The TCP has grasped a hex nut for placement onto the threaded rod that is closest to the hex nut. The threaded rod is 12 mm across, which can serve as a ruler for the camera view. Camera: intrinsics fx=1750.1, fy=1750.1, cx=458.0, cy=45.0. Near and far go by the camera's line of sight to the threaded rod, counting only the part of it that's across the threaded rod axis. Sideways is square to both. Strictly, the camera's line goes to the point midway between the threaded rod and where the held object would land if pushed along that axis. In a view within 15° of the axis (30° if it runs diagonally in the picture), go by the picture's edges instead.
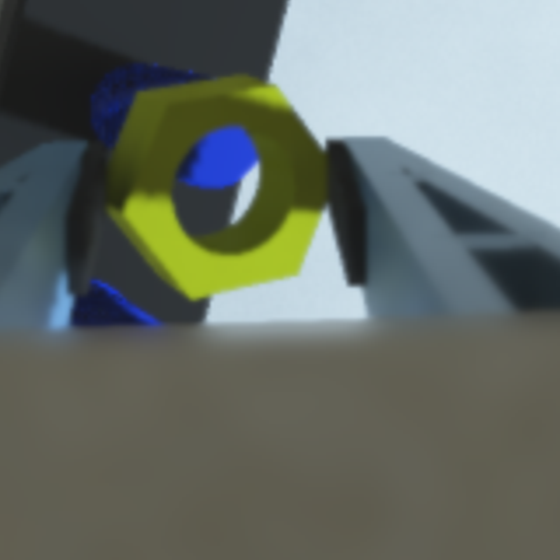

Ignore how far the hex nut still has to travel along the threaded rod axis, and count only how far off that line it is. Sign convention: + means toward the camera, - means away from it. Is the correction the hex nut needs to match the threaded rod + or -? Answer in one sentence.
The correction is -.
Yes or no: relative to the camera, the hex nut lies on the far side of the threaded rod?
No
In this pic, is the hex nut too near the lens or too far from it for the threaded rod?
Too near
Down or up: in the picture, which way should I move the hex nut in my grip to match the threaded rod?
up
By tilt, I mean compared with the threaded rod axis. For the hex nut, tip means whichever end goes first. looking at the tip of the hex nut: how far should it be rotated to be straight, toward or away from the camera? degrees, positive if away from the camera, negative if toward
+3°
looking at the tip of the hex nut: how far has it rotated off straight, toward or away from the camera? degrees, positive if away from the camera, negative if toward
-3°
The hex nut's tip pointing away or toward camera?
toward
